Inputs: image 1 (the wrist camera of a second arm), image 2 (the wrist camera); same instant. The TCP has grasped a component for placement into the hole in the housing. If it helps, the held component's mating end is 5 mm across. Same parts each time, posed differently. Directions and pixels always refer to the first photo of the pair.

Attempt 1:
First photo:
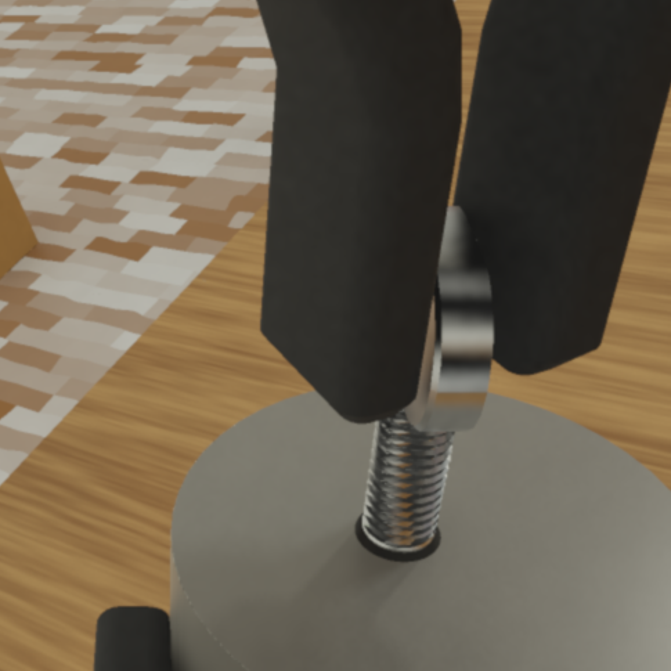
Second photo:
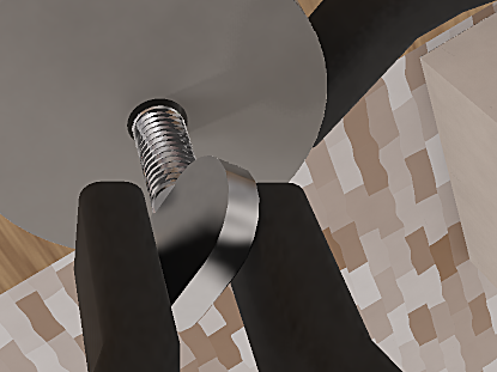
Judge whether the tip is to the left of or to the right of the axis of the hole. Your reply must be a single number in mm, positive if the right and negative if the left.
0.0
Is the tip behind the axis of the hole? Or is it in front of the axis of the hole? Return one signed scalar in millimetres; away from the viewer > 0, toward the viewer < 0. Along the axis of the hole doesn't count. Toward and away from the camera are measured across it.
0.0

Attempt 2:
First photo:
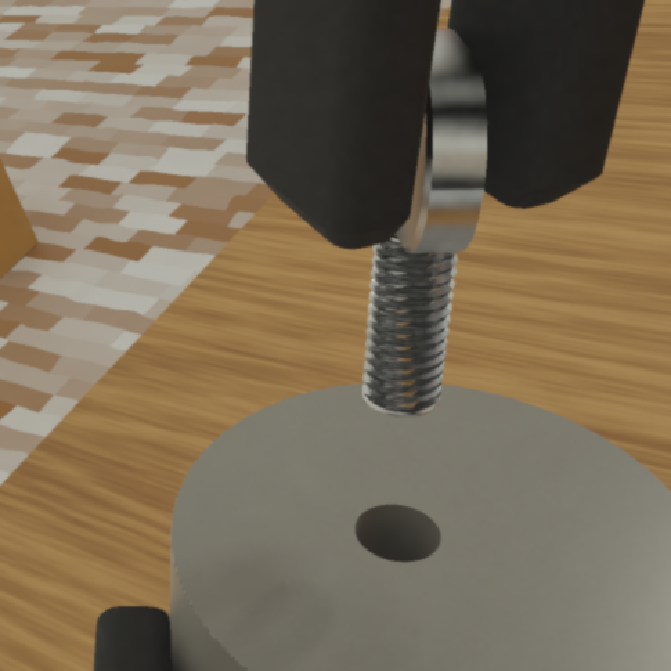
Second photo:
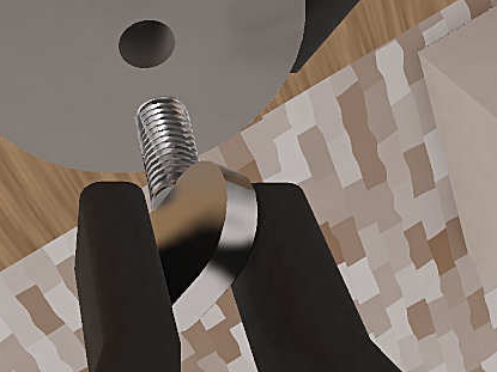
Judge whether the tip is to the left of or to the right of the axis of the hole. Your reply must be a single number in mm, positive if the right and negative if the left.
-1.2
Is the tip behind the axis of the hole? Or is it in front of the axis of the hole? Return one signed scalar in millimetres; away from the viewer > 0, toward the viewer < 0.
1.5

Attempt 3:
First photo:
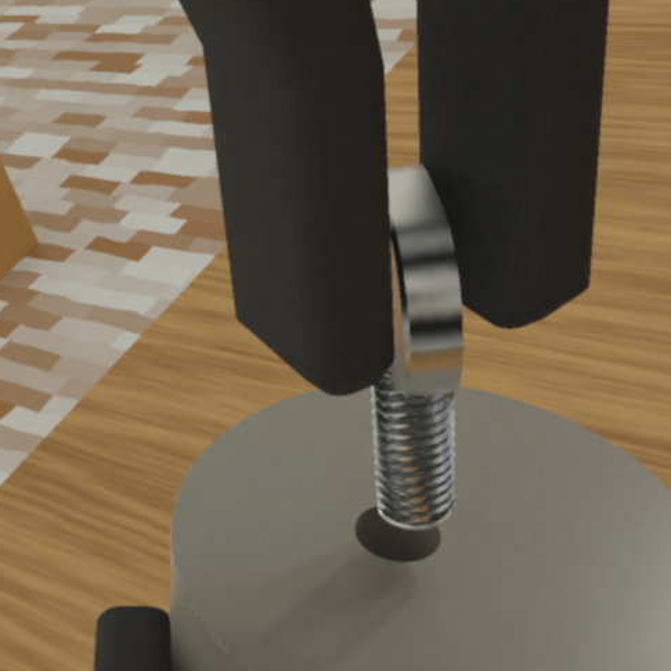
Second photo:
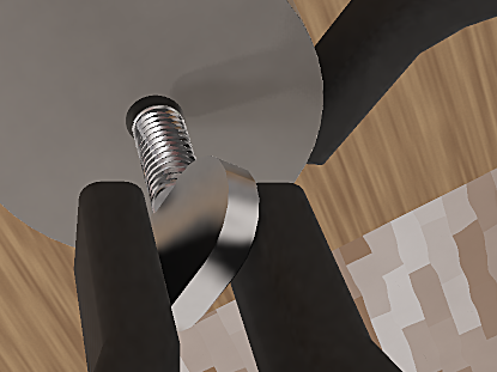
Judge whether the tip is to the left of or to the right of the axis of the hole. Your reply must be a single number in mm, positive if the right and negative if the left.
0.9
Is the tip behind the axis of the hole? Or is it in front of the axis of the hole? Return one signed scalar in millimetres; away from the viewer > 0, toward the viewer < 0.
-1.0

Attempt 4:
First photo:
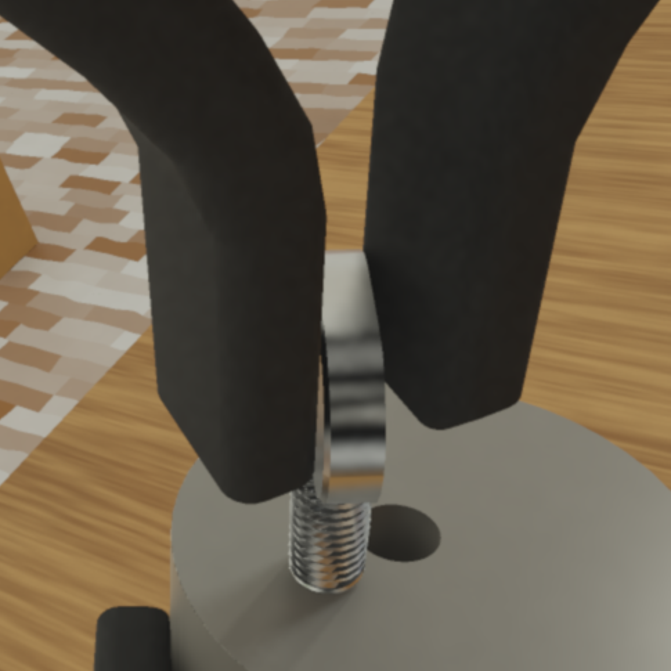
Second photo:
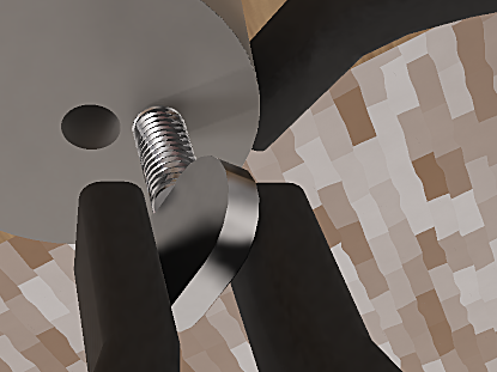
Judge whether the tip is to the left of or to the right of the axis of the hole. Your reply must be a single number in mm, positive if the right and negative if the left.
-4.2
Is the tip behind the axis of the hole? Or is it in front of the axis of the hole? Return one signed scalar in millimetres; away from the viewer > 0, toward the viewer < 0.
-4.8

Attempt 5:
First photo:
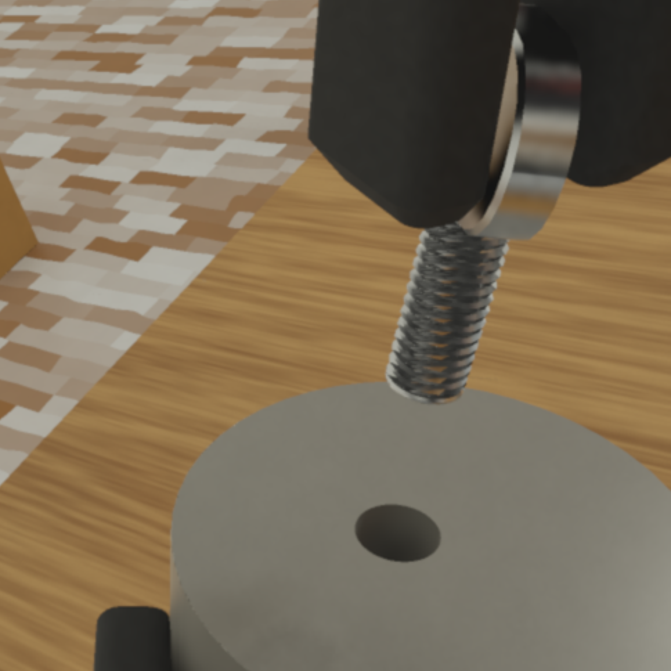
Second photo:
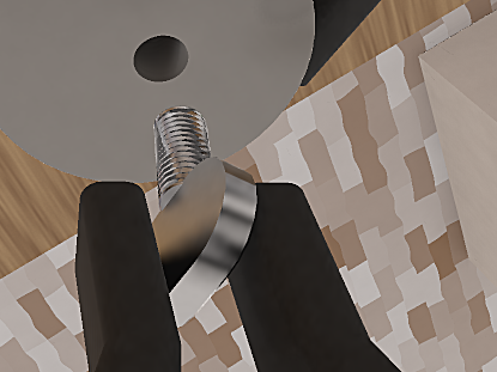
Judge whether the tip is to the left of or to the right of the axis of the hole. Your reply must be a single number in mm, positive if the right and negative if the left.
0.1
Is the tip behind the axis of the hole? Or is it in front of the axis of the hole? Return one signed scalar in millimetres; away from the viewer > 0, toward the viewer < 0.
0.2
